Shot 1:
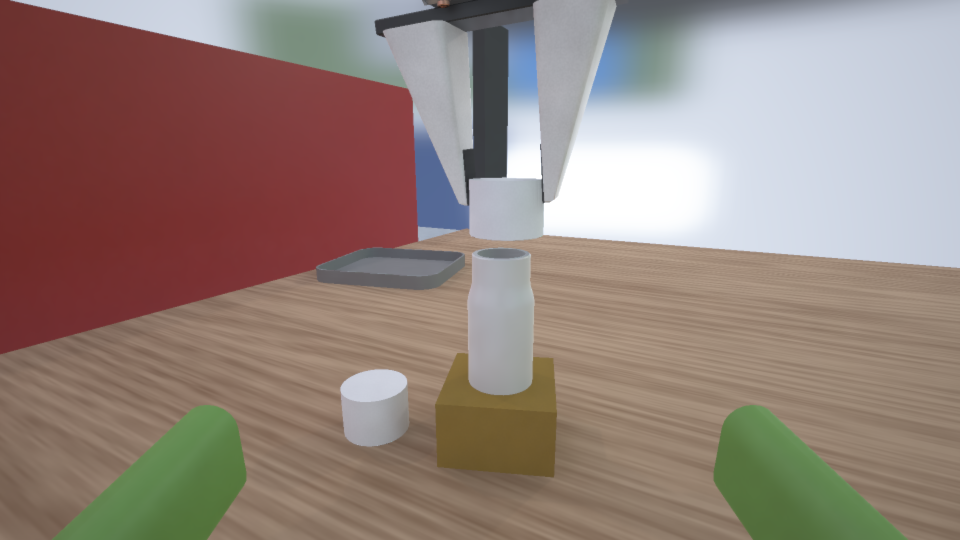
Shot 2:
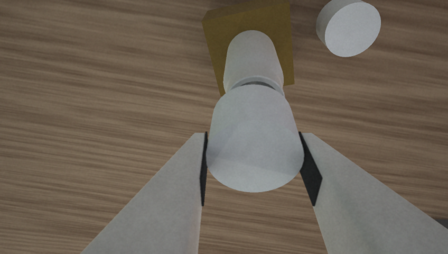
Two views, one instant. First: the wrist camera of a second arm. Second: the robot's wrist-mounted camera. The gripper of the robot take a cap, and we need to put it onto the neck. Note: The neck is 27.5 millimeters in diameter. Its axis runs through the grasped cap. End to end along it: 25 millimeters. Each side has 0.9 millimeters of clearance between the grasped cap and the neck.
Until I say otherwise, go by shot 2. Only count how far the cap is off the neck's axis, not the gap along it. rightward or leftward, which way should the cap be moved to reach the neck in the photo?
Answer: rightward
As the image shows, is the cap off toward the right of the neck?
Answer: No
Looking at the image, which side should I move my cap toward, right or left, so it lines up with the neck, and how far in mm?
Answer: Right, 1.9 mm
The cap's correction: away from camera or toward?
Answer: Toward the camera.
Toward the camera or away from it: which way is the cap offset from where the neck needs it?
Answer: Away
